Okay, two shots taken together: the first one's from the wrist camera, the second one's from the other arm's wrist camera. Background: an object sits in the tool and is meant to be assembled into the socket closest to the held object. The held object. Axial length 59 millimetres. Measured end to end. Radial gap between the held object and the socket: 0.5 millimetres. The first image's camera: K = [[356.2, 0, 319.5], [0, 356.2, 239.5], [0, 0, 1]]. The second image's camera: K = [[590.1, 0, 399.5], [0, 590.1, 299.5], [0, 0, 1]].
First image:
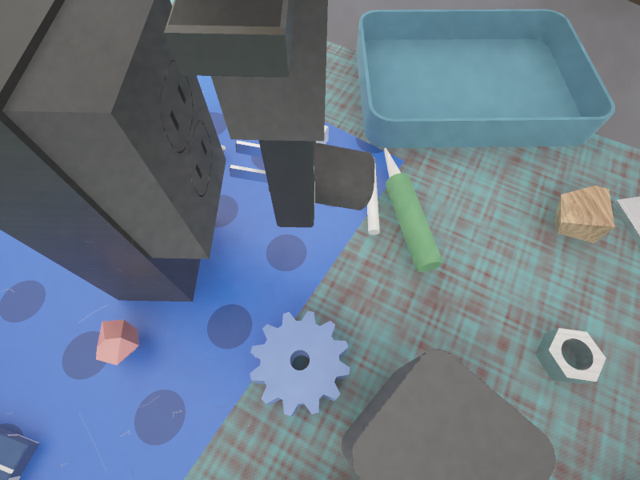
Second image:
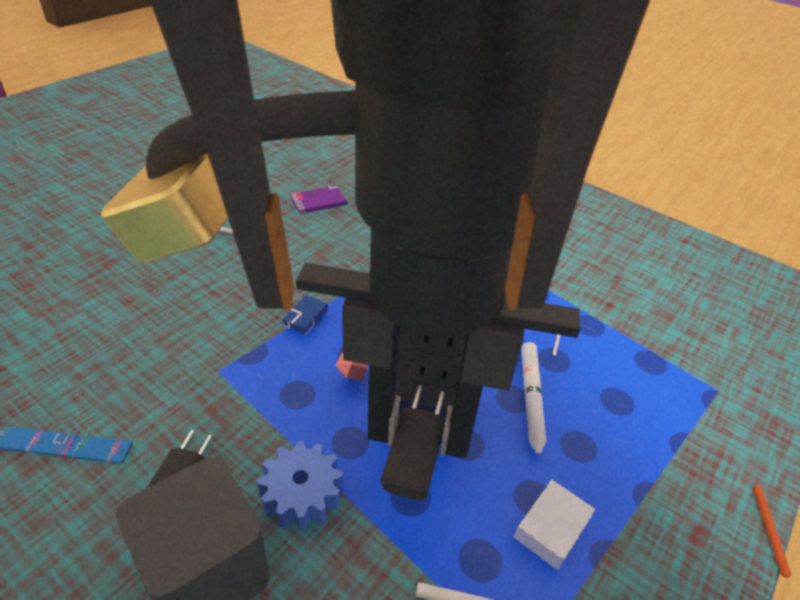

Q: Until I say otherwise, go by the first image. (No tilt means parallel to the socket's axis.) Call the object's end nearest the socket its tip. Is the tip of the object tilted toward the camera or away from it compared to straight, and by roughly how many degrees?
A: Toward the camera, 5°
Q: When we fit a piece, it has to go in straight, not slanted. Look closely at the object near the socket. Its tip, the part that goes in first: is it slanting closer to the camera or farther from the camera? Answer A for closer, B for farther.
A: A
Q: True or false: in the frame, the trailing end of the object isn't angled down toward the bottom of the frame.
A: False
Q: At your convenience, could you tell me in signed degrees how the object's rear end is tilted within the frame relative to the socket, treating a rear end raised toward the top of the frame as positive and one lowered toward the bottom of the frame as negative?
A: -9°
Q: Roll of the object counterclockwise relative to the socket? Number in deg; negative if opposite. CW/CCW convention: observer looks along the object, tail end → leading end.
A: 1
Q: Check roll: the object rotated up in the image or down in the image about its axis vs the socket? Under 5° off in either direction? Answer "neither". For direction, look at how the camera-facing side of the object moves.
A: neither
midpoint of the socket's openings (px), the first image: [201, 159]
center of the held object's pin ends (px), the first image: [232, 158]
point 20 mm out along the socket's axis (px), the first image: [249, 160]
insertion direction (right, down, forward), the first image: [-1.00, -0.02, 0.00]
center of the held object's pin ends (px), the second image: [431, 391]
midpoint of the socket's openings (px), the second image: [433, 372]
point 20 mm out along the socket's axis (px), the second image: [427, 400]
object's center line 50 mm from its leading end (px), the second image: [407, 474]
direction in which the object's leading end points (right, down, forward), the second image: [0.27, -0.75, 0.60]
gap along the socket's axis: 0.0129 m
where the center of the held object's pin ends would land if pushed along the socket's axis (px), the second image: [434, 373]
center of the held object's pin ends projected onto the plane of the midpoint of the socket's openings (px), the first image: [202, 157]
